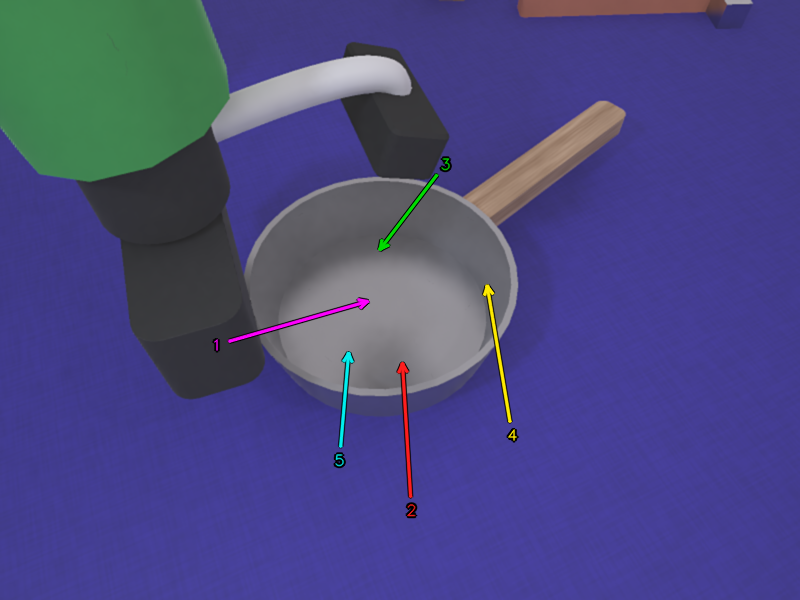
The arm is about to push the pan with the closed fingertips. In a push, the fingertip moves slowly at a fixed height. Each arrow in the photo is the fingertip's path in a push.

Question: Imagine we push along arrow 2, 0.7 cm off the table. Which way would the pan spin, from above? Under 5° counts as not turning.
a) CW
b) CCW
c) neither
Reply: c

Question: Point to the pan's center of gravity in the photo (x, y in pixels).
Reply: [396, 290]
